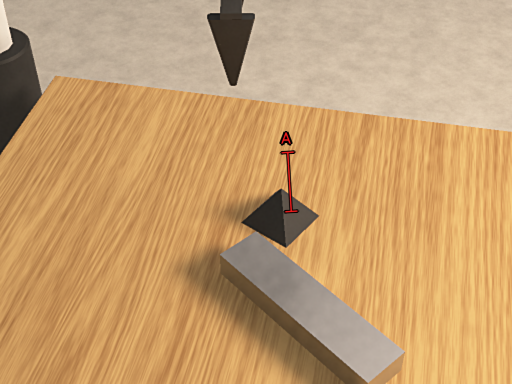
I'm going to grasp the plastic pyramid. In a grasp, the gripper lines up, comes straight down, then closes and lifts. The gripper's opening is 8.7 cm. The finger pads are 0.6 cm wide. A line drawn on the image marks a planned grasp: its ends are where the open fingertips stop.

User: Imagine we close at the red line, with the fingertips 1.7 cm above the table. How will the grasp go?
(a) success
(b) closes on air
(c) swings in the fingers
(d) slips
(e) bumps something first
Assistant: e
